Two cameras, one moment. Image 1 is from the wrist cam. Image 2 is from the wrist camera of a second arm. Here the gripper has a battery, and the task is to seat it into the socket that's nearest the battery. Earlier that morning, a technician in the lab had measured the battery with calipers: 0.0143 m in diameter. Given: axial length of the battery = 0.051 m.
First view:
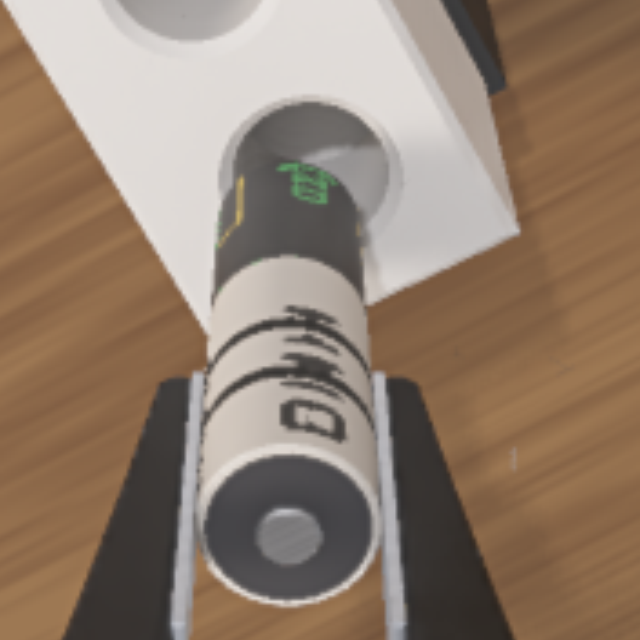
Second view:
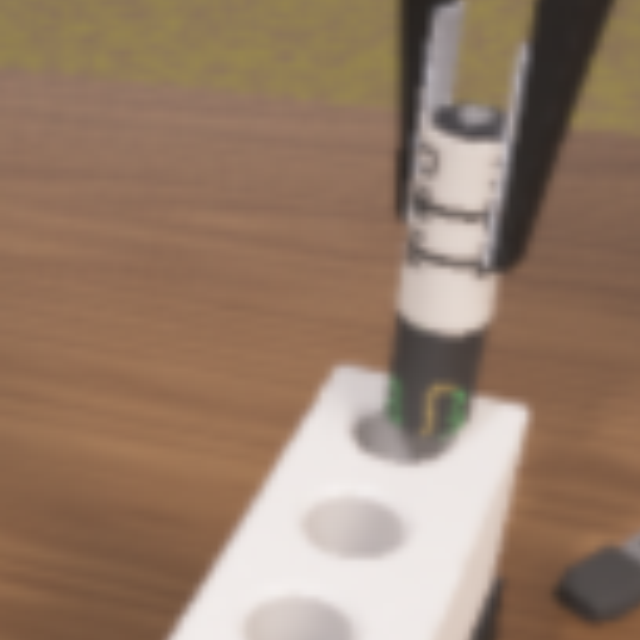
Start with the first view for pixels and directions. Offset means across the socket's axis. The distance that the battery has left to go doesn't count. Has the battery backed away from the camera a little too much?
Yes

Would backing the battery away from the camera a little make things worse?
Yes
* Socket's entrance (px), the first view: (310, 180)
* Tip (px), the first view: (288, 224)
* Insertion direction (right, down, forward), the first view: [0.00, -0.28, 0.96]
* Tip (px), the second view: (427, 413)
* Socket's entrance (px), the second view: (401, 430)
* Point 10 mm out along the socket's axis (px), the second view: (408, 380)
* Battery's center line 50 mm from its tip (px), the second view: (474, 122)
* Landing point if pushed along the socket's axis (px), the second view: (424, 430)
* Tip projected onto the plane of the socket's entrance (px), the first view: (288, 208)

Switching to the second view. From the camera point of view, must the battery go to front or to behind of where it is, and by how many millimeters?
To front, 1.0 mm
